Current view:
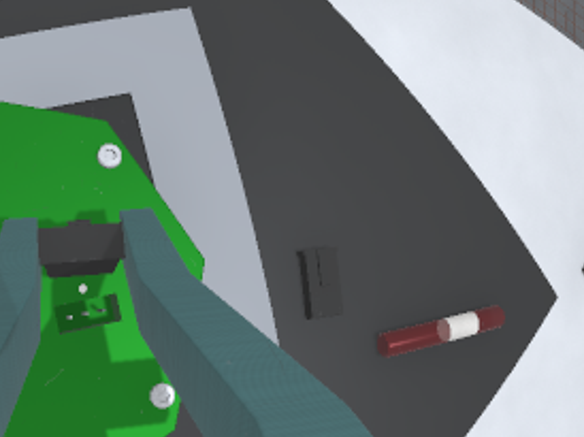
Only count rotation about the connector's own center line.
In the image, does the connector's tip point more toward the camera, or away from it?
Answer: away
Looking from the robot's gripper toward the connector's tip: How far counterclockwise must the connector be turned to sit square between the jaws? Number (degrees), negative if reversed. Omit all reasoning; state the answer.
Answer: 0.0
